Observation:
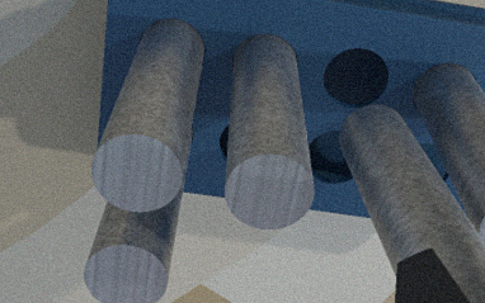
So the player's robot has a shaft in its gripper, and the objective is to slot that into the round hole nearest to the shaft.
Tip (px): (372, 135)
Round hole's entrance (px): (355, 78)
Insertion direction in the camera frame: [0.00, -0.47, 0.88]
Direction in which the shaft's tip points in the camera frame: [-0.09, -0.43, 0.90]
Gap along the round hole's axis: 22 mm
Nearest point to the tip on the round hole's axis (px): (366, 113)
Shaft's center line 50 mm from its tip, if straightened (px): (409, 253)
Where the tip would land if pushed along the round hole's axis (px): (361, 100)
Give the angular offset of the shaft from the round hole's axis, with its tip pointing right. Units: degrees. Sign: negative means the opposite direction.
-5.3
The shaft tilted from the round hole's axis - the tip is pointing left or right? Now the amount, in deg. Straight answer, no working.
Left, 5.3°
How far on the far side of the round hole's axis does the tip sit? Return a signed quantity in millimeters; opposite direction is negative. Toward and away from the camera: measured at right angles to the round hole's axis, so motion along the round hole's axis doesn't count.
7
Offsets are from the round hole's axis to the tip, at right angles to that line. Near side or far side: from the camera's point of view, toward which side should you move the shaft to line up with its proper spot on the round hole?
Near side
